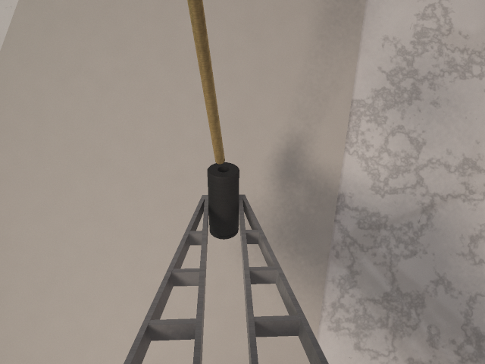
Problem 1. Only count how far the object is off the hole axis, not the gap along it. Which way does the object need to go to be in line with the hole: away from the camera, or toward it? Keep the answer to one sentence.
It needs to go away from the camera.
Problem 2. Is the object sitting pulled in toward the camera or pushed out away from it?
Pulled in toward the camera, 3 mm.
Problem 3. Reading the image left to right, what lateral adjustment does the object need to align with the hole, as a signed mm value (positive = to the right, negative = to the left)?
+1 mm
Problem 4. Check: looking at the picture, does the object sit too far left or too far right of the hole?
Too far left
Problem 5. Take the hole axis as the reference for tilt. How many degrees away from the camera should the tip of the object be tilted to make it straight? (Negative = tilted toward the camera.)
-21°
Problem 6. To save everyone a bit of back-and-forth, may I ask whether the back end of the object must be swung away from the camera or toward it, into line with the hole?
Away
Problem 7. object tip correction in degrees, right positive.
-5
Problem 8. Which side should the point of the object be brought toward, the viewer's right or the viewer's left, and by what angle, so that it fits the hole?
The viewer's left, 5°
